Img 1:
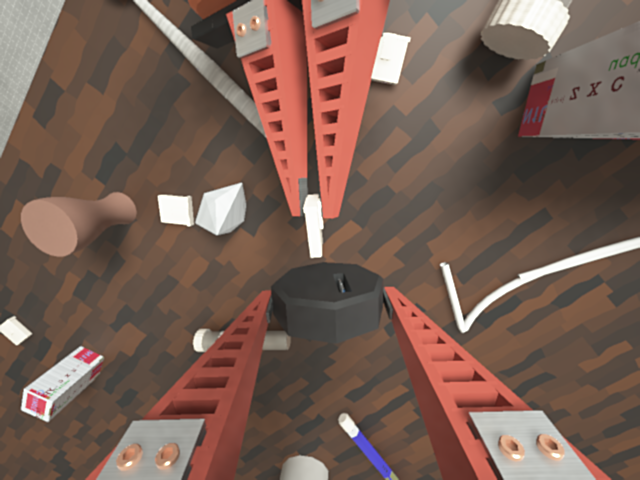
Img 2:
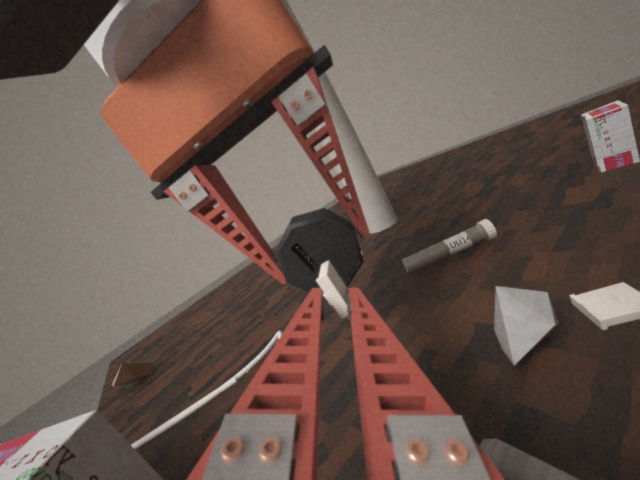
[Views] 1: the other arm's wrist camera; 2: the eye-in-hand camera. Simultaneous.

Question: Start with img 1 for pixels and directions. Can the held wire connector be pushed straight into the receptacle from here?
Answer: No. Tilt the held wire connector's tail end 3° to the right and 9° further from the camera, pivoting on its leading end. Twist it 6° anticlockwise, as seen from its tail end. Move the held wire connector 11 mm to the right and 14 mm nearer to the camera. Then push it straight in.

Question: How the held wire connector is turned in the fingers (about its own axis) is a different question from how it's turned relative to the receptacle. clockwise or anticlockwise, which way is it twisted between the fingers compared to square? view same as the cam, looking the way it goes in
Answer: anticlockwise

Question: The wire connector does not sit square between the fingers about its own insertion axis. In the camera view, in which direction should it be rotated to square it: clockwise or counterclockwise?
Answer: Clockwise

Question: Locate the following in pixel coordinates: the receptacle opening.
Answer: [341, 282]

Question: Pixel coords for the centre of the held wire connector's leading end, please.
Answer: [316, 248]

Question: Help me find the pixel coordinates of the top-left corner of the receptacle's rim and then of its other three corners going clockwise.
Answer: [332, 274], [343, 273], [352, 291], [339, 292]

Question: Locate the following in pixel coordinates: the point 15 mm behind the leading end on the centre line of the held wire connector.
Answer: [313, 218]

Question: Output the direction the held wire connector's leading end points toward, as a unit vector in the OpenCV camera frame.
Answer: [0.10, 0.92, 0.38]

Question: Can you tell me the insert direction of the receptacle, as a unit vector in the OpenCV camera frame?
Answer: [0.04, 0.97, 0.24]

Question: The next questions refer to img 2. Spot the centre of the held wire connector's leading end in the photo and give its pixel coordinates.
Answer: [335, 277]

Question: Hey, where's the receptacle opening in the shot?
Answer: [305, 258]

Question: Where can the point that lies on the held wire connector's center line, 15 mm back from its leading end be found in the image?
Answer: [334, 289]

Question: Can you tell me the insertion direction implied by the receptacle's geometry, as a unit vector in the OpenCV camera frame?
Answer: [0.03, -0.39, 0.92]

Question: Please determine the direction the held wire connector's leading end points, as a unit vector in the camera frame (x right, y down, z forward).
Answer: [0.07, -0.24, 0.97]

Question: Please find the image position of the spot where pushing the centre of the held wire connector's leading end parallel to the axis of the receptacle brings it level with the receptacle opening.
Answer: [334, 267]

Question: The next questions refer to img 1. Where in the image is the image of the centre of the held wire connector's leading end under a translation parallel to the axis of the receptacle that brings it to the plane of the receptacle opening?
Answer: [318, 271]

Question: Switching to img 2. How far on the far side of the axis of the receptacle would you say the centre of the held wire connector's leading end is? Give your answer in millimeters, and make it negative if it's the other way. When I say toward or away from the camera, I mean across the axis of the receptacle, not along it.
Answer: 5

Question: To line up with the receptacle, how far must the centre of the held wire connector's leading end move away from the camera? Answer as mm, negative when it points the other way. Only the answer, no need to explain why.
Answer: -5

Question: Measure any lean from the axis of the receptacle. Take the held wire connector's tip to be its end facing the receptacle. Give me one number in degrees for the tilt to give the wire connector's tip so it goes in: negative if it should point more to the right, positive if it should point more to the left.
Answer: +3°
